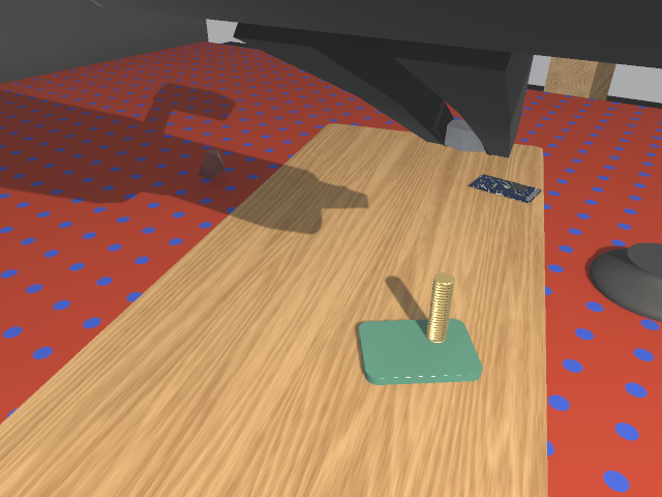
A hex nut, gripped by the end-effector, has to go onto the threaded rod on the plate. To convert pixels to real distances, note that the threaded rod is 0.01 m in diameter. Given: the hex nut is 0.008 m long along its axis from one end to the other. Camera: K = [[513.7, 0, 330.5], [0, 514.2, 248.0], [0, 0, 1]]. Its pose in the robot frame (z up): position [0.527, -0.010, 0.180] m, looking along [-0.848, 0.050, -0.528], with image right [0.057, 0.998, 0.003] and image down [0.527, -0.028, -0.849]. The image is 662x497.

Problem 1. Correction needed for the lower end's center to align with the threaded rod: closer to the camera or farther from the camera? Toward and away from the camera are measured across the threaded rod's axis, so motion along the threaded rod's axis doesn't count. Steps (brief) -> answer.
Lower end at (466, 145), threaded rod at (444, 277)
Gap along the axis ≈ 63.8 mm
Pushed straight on, it lands at (447, 274)
Its miss has a component of 3.9 px farther from the camera
Scale that way ≈ 1.19 px/mm
Offset = 3.9 / 1.19 = 3.3 mm
Answer: Closer
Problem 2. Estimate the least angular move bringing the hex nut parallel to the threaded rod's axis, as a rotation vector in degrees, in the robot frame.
[2, 3, 0]
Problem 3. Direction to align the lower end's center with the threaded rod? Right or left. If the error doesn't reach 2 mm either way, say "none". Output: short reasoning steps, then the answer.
Lower end at (466, 145), threaded rod at (444, 277)
Gap along the axis ≈ 63.8 mm
Pushed straight on, it lands at (447, 274)
Its miss has a component of 2.3 px right
Scale that way ≈ 2.18 px/mm
Offset = 2.3 / 2.18 = 1.1 mm
Answer: none
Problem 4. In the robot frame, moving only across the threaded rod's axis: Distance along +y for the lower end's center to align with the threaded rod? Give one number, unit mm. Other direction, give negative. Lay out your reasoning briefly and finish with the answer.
Move right ≈ -1.0 mm, along [0.32, 0.95, 0.00]
Move farther from the camera ≈ -3.2 mm, along [-0.95, 0.32, 0.00]
y: -1.0 × 0.95 + -3.2 × 0.32 = -2.0 mm
Answer: -2.0
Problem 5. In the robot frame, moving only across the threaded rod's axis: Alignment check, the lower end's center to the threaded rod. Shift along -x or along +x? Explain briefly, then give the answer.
Move right ≈ -1.0 mm, along [0.32, 0.95, 0.00]
Move farther from the camera ≈ -3.2 mm, along [-0.95, 0.32, 0.00]
x: -1.0 × 0.32 + -3.2 × -0.95 = 2.7 mm
Answer: +x
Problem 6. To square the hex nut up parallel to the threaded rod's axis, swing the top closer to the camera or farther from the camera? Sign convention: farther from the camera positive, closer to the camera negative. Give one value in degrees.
-3
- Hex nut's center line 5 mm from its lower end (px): (468, 133)
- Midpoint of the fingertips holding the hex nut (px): (471, 138)
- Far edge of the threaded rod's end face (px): (445, 272)
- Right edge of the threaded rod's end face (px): (455, 279)
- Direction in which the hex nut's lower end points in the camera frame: [-0.04, 0.88, 0.48]
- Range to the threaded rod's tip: 24.7 cm
